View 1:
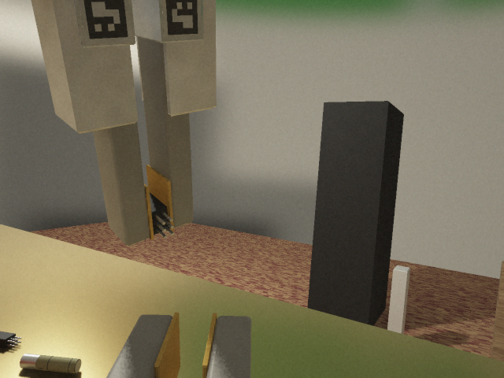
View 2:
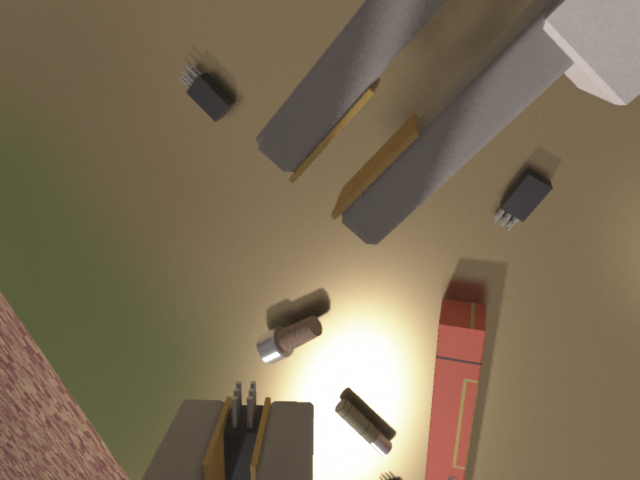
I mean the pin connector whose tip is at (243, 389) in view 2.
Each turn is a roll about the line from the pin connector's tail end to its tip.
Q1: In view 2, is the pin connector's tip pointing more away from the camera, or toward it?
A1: toward
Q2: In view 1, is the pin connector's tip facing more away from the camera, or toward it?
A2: toward
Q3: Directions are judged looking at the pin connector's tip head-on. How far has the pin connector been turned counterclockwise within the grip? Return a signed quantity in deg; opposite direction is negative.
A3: +2
